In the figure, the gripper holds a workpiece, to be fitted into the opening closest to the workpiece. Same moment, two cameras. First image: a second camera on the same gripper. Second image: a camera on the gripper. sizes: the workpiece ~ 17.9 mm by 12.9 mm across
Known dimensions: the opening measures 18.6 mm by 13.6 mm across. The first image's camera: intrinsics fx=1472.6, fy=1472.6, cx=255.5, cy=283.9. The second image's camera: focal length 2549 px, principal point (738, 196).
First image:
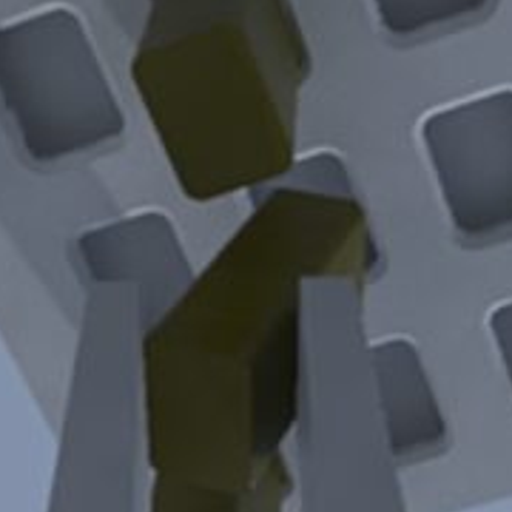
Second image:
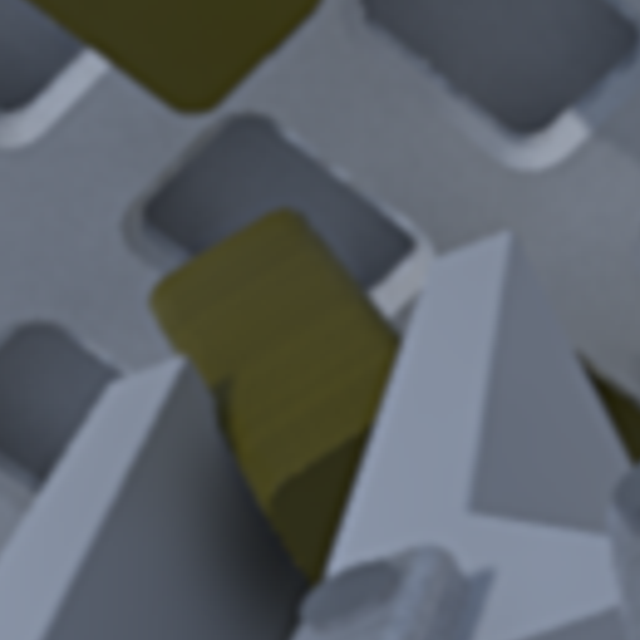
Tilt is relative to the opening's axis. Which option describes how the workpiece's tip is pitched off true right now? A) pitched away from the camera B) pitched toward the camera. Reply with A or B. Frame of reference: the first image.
B
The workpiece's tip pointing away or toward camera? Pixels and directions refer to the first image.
toward
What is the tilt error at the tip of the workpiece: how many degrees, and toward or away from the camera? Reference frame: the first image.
4° toward the camera
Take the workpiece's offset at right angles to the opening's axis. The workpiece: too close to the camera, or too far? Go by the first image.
Too close
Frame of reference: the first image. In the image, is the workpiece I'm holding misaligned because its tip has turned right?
Yes
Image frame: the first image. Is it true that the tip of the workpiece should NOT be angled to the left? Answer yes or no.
no
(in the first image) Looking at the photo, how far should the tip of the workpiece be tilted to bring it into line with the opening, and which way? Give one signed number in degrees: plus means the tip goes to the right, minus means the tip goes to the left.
-20°
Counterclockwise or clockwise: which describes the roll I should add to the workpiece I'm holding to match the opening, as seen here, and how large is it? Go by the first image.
Counterclockwise, 21°.
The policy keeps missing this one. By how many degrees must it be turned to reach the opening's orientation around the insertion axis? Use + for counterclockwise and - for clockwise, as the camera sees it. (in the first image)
21°
